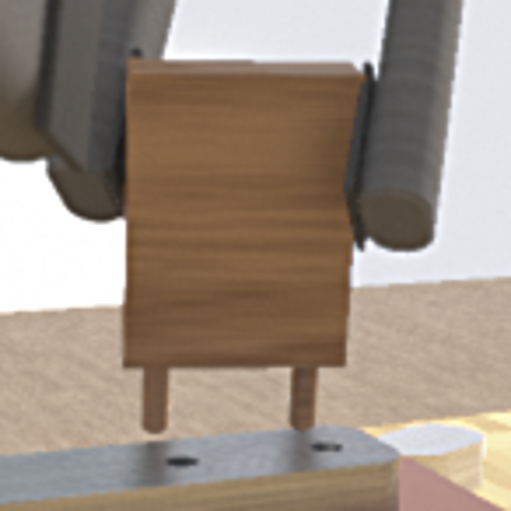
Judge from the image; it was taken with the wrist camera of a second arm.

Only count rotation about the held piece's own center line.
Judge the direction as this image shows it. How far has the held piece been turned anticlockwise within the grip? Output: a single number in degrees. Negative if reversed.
21

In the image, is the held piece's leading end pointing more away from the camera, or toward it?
away
